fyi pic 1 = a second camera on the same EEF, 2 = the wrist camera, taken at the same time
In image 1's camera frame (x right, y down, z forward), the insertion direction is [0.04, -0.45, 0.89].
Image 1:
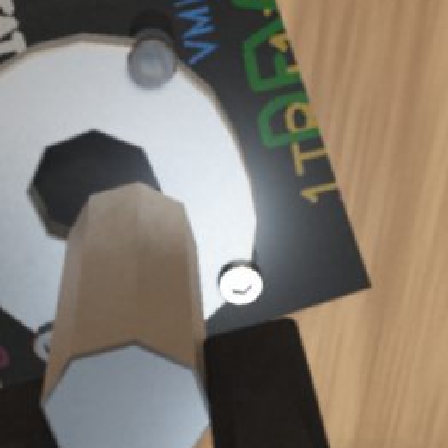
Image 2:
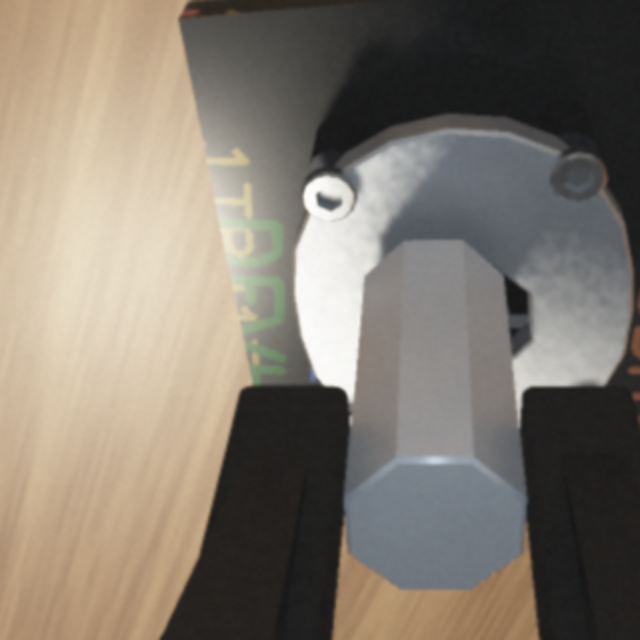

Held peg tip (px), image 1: [133, 239]
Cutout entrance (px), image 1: [94, 193]
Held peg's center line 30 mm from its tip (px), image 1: [127, 399]
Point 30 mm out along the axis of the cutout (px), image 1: [77, 336]
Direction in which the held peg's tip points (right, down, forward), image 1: [0.04, -0.45, 0.89]
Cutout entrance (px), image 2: [462, 322]
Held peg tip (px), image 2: [433, 297]
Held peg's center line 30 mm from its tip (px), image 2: [435, 509]
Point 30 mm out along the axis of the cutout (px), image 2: [472, 529]
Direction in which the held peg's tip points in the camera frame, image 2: [0.02, -0.51, 0.86]
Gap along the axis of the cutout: 3.3 mm
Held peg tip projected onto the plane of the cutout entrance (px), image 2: [433, 279]
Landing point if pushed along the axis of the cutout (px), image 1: [133, 226]

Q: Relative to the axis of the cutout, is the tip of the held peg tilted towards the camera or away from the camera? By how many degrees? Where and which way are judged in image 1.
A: 0 deg

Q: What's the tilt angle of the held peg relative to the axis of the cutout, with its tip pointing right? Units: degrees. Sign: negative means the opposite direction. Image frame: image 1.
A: 0

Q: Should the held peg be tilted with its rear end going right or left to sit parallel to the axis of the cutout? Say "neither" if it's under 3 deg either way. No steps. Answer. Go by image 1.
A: neither

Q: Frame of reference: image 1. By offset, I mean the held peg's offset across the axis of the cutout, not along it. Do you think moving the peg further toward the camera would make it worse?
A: No

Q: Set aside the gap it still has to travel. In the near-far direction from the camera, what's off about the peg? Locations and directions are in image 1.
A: It's too far from the camera.

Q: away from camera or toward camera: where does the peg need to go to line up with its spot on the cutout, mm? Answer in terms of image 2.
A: away from camera, 5.5 mm

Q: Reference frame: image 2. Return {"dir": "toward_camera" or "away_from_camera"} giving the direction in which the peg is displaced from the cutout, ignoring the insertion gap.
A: {"dir": "toward_camera"}
